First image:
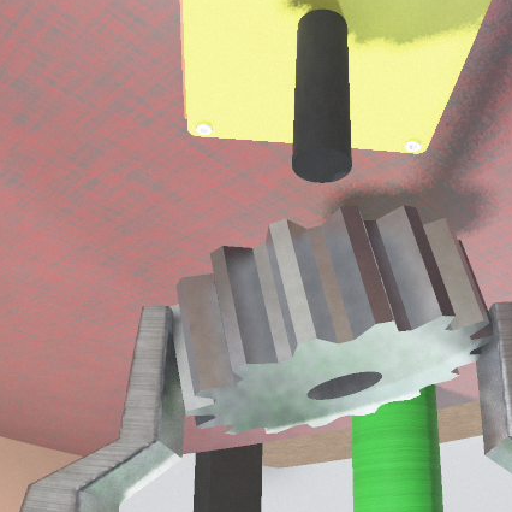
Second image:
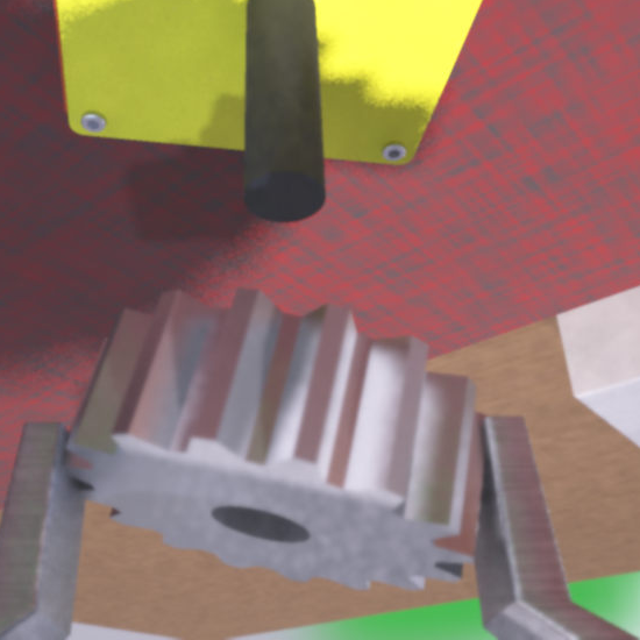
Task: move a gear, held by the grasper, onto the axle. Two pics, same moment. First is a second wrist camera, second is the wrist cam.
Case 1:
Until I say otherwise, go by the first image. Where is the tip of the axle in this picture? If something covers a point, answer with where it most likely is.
(322, 166)

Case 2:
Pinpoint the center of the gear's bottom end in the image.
(318, 289)

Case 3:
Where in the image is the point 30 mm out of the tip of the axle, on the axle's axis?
(322, 287)

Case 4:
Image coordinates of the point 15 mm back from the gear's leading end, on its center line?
(338, 361)

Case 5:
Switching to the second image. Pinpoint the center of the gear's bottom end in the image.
(291, 396)

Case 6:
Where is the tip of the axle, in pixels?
(284, 198)

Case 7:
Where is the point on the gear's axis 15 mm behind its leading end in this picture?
(268, 491)

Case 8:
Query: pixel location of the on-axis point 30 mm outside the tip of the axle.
(287, 361)

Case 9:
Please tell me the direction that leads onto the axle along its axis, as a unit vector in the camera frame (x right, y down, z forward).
[-0.02, -0.86, 0.51]

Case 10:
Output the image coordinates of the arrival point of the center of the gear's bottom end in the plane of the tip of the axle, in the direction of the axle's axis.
(288, 219)

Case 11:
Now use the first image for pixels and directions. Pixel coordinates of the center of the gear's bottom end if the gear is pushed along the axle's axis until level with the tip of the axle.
(318, 151)

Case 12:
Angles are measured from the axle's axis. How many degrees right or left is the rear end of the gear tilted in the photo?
14° right.

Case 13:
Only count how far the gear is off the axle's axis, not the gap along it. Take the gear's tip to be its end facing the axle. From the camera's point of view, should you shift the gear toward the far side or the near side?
The far side
